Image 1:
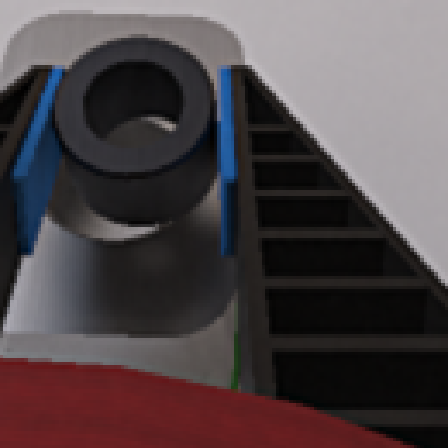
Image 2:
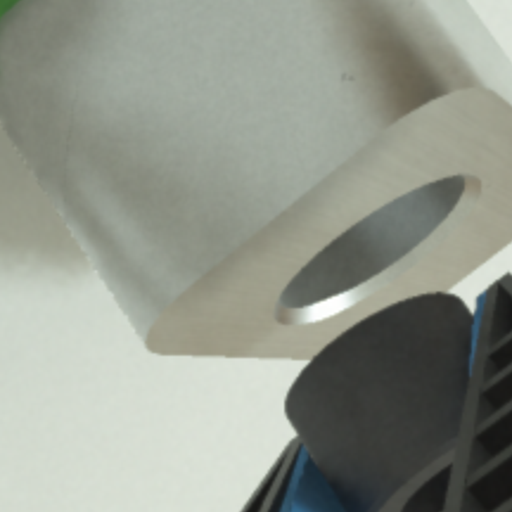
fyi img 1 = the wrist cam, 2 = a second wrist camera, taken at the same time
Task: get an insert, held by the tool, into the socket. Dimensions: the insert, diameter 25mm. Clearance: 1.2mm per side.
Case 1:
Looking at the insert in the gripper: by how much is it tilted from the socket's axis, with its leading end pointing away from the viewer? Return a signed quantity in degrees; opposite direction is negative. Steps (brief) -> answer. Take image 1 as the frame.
If it were straight, the insert would be seen about 37° from end-on
It's seen about 28° from end-on
Its rear end leans 37 - 28 = 9° toward the viewer, so its leading end points away from the viewer
Answer: 9

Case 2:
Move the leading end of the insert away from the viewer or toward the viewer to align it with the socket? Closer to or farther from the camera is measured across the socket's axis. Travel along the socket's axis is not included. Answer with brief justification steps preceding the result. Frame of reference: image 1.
Image 1: leading end at (145, 157), socket at (116, 169)
Image 2: leading end at (377, 361), socket at (379, 252)
Let g be the gap along the axis, d the offset away from image 1's camera, and s the offset to the right in image 1
s ≈ 5.1 mm
In image 1 it looks 1.3 mm out along the axis: 0.6 g + 0.8 d - 0.02 s = 1.3
In image 2 it looks 10.4 mm out along the axis: 0.96 g + 0.25 d + 0.11 s = 10.4
Solving: g = 12.2 mm, d = -7.4 mm
Answer: Away

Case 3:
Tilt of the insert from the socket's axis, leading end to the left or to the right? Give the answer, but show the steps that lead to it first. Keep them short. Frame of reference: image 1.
Leading end at (145, 157)
10 mm back along its center line: (138, 128)
If it were straight, that would be at (142, 119)
The difference has a component of 4.5 px to the left
At about 6.39 px/mm, that's 4.5 / 6.39 = 0.7 mm
Its rear end leans asin(0.7 / 10) = 4° that way, so its leading end points to the right
Answer: Right
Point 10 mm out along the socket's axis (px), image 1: (112, 134)
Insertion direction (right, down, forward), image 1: [0.00, 0.65, 0.76]
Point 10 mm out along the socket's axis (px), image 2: (424, 317)
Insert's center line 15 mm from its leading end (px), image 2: (444, 462)
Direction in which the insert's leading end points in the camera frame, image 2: [-0.55, -0.78, 0.31]
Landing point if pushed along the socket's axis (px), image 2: (321, 279)
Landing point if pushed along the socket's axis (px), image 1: (148, 200)

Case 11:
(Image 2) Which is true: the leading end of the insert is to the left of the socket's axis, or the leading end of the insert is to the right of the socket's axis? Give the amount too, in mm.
Left, 7.7 mm

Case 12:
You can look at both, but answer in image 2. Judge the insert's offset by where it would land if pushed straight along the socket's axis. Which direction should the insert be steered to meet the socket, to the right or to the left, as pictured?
It should be steered to the right.
